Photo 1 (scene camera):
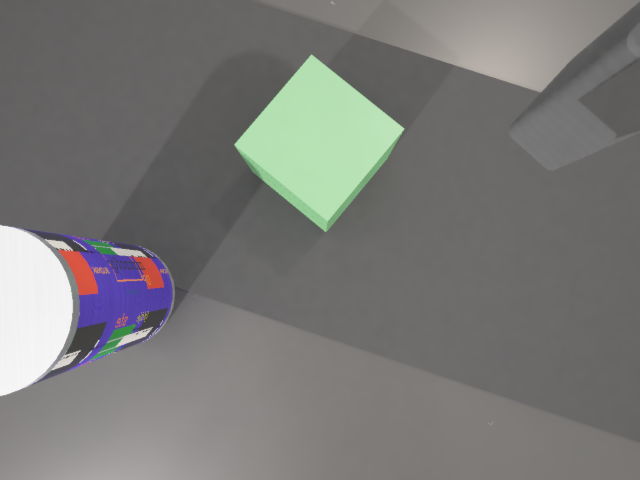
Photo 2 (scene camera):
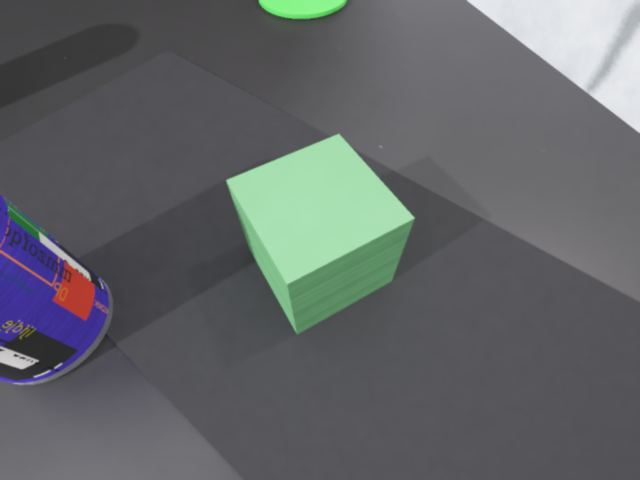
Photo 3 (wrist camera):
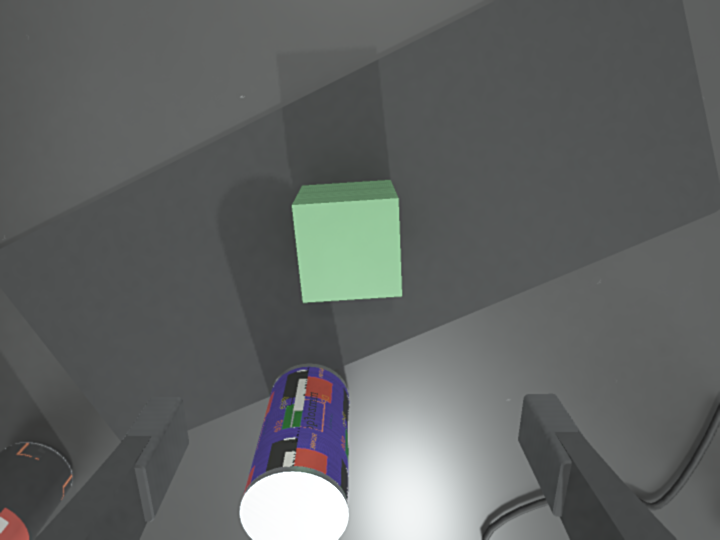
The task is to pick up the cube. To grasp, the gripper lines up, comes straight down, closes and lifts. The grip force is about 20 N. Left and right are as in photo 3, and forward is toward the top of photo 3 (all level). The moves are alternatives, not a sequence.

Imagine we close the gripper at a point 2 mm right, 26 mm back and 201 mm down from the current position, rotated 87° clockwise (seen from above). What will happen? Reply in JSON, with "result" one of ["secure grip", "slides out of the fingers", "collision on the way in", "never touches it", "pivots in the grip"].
{"result": "collision on the way in"}

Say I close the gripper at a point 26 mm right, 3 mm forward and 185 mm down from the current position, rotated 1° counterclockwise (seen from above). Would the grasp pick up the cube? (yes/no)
no

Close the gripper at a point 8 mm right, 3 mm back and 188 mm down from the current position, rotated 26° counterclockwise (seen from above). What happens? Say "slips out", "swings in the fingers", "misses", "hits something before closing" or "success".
success

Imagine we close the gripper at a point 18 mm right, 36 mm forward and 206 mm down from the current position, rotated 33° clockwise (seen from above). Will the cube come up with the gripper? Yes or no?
No

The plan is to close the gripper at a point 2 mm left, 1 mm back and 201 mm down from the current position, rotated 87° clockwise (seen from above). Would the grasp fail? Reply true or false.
false

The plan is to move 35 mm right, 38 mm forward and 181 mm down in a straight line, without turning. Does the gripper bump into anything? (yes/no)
yes

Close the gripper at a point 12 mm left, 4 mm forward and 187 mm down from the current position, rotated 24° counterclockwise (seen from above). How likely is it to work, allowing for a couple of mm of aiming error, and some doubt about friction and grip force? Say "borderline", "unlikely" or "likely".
likely

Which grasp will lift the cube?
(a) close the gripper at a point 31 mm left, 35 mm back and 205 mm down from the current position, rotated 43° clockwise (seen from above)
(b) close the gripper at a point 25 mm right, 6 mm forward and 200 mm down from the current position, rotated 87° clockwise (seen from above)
(b)

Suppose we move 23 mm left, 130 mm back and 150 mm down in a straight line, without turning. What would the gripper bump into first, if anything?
Nothing

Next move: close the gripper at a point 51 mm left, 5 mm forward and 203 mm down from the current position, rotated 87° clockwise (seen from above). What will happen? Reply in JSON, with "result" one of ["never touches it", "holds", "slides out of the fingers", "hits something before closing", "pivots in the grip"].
{"result": "never touches it"}

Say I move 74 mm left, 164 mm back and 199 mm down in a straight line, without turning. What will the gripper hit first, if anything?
The can

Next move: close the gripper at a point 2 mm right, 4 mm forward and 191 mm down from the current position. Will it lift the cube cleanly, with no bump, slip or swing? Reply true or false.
true

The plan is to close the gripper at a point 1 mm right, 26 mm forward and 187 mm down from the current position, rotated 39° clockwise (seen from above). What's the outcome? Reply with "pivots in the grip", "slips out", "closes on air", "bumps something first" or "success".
slips out

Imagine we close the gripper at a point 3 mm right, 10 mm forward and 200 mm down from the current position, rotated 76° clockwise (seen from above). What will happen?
It's held firmly, and lifts cleanly.

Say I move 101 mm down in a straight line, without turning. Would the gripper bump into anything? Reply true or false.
false
